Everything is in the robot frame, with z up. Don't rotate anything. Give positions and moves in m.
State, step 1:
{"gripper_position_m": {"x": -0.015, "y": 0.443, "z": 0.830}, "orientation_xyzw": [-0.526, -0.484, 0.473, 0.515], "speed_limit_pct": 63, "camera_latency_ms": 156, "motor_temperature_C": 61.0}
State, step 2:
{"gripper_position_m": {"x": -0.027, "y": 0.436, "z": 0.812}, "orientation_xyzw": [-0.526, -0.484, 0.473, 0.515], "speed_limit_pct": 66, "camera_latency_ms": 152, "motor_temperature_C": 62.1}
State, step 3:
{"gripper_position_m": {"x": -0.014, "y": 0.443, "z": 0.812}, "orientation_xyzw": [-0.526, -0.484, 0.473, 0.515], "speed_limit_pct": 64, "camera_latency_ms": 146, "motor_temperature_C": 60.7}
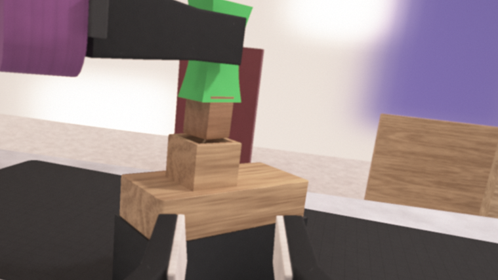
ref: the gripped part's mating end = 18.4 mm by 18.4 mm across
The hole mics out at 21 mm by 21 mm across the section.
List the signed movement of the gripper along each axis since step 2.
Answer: {"x": 0.013, "y": 0.007, "z": 0.000}
